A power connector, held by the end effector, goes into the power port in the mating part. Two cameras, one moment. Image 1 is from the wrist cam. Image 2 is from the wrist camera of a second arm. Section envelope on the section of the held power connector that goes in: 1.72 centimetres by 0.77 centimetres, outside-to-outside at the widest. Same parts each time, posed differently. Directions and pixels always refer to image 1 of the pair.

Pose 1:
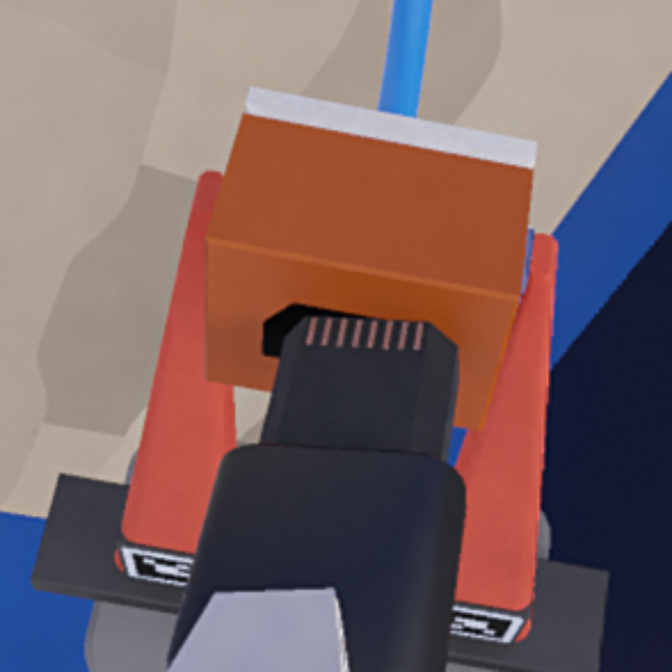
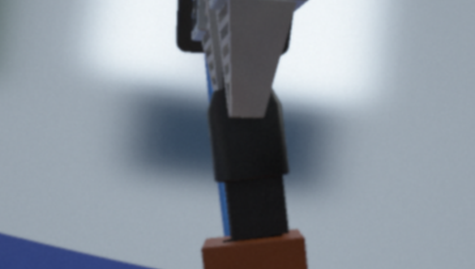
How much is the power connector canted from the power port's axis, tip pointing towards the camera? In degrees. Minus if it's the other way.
0
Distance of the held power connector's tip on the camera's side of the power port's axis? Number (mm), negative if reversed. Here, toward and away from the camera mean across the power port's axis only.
0.5
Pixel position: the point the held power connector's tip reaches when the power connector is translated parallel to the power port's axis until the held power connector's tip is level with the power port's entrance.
x=372, y=343
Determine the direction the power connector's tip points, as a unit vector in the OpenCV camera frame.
[0.13, -0.81, 0.57]

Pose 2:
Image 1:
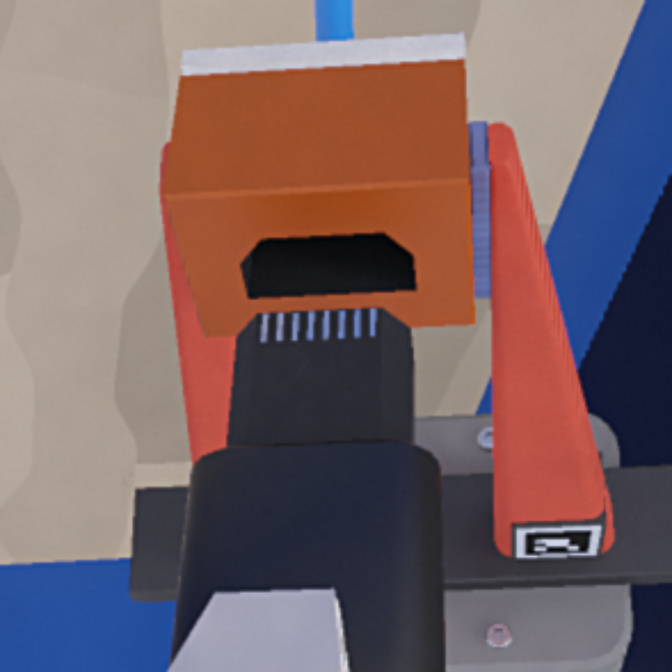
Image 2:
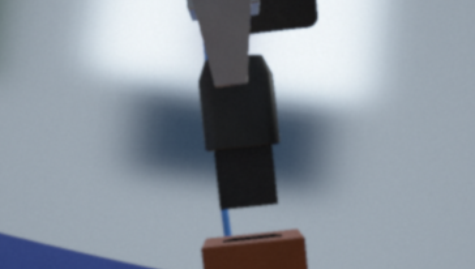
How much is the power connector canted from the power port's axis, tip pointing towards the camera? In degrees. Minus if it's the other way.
0
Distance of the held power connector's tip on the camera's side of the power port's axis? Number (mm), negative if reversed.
0.0
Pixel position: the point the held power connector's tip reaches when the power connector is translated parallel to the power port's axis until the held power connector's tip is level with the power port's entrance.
x=327, y=266
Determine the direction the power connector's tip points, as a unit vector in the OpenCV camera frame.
[0.00, -0.83, 0.55]

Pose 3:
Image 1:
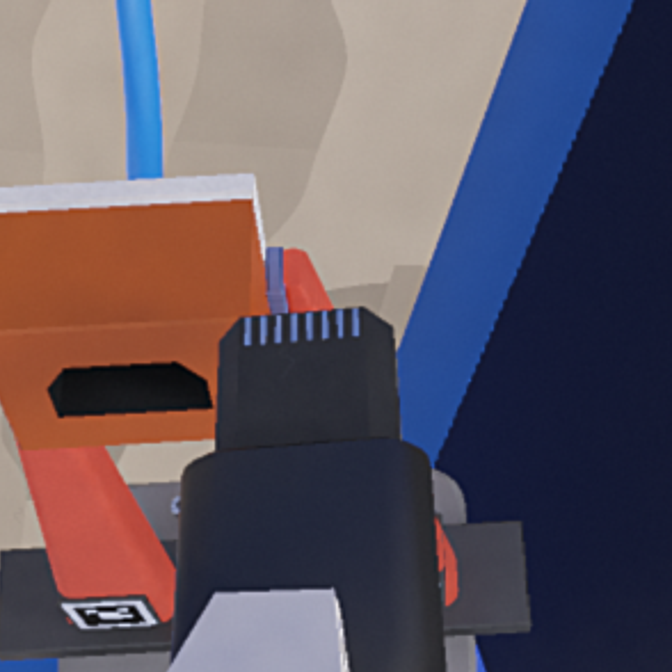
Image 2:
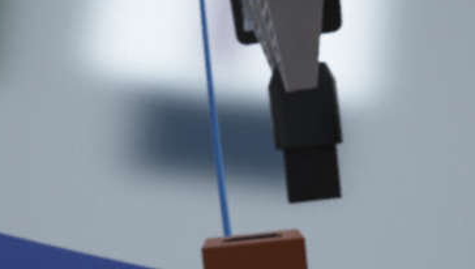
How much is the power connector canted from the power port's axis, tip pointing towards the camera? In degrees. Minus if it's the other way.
0
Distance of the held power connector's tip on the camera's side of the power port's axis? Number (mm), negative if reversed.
19.0
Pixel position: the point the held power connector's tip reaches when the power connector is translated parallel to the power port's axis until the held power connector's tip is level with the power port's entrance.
x=306, y=279
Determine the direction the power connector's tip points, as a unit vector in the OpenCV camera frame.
[-0.05, -0.83, 0.56]
